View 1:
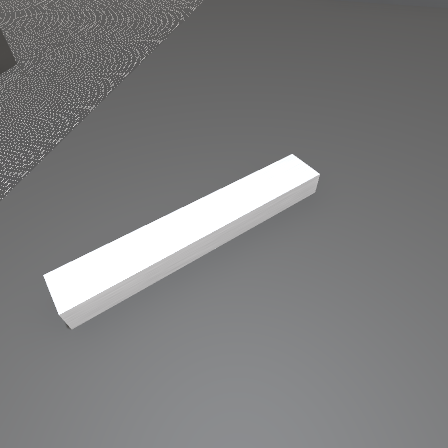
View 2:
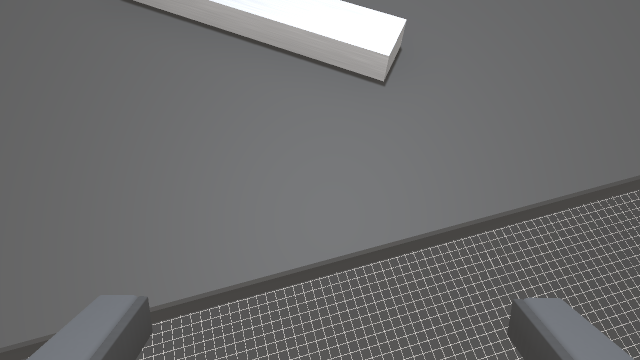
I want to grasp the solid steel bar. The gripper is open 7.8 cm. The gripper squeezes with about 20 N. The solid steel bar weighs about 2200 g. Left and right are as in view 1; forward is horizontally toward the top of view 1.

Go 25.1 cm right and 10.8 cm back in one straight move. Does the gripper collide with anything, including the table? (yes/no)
no
